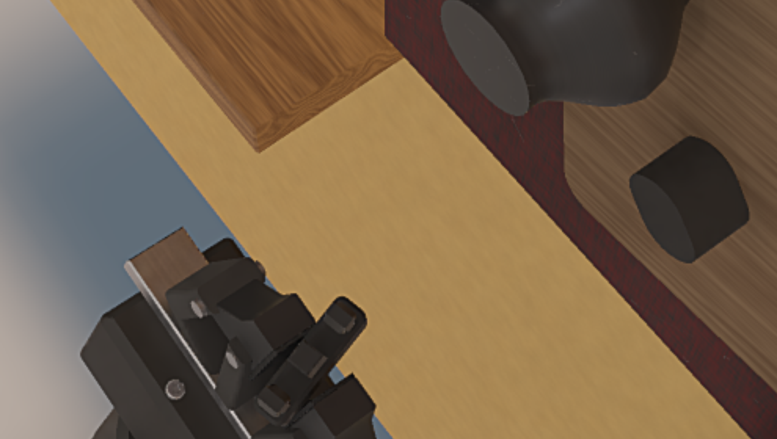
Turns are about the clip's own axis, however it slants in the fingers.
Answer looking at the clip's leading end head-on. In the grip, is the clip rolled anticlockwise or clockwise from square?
anticlockwise
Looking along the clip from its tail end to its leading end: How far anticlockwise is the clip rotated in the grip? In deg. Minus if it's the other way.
-16
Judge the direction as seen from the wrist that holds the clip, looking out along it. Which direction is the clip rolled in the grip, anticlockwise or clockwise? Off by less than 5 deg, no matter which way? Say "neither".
clockwise
